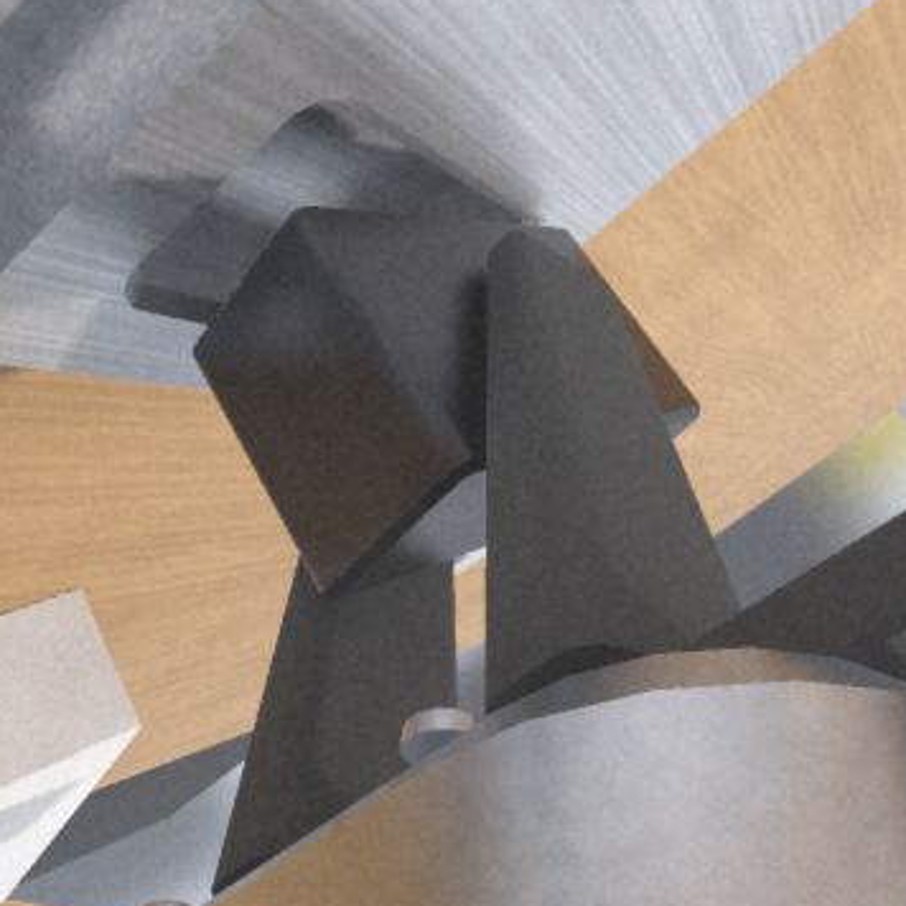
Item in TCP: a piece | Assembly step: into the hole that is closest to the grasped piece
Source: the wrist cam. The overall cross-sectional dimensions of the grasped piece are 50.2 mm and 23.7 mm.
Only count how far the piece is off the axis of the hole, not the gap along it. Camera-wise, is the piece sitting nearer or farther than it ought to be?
farther
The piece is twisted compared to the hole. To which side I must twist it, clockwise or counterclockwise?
Clockwise
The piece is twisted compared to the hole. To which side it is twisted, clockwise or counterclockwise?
Counterclockwise
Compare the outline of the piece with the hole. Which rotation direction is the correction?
Clockwise
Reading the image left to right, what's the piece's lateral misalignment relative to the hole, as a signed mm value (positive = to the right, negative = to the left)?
+1.5 mm
